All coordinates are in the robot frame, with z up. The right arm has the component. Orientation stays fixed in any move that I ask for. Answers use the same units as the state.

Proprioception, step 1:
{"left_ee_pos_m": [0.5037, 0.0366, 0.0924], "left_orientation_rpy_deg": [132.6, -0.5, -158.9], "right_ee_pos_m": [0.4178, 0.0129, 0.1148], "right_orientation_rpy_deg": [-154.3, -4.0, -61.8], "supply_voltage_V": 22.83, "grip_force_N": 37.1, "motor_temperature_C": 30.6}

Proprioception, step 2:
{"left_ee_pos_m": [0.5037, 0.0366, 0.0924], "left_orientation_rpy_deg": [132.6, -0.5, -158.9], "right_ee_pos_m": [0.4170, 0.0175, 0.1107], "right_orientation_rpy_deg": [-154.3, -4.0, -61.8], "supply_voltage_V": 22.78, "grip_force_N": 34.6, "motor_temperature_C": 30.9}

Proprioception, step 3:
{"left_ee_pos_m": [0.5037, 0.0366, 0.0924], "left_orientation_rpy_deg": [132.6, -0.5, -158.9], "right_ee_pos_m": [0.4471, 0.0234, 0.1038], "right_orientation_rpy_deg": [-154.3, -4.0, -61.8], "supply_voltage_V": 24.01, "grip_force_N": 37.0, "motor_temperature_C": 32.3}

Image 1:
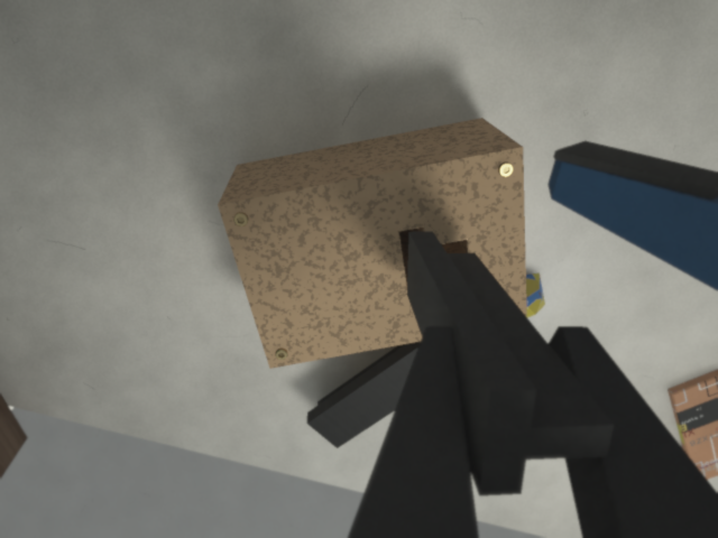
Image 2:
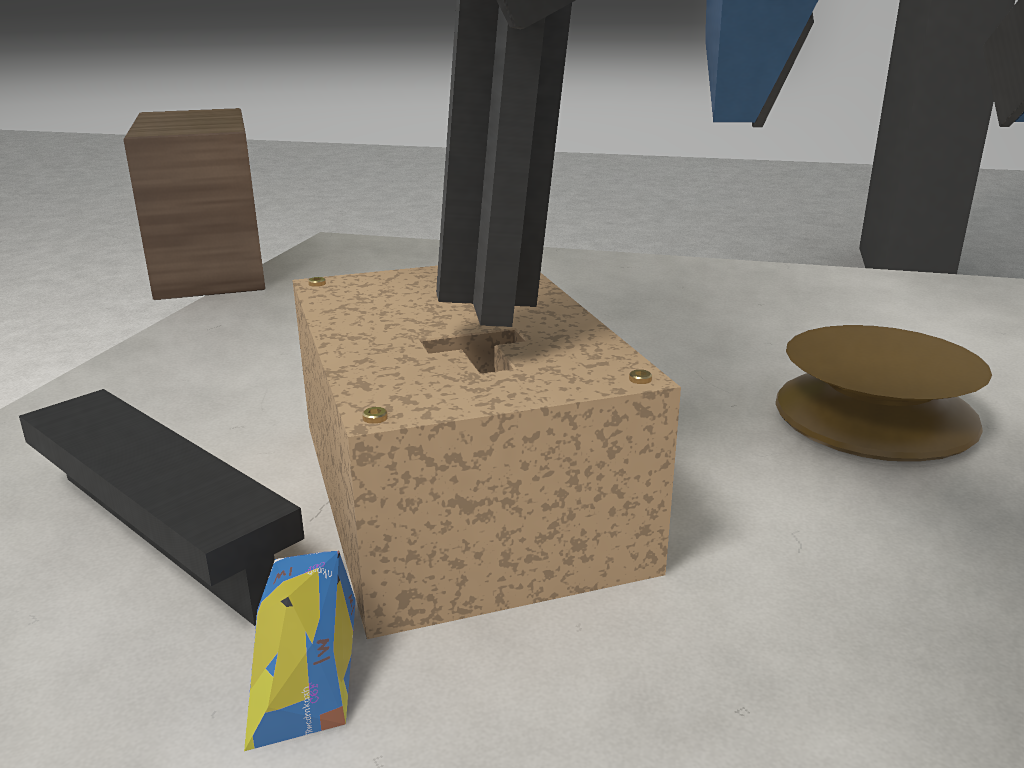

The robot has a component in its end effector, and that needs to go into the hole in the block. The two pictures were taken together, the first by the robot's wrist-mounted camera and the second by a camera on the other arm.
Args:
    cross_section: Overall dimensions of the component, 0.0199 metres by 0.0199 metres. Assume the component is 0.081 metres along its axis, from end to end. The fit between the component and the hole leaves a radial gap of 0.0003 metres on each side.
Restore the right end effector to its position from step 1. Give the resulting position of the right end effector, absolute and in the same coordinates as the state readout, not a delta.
[0.4178, 0.0129, 0.1148]

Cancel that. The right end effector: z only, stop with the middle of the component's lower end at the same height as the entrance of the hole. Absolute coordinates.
[0.4471, 0.0234, 0.0951]

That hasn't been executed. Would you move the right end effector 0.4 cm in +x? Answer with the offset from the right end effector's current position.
[0.0040, 0.0000, 0.0000]
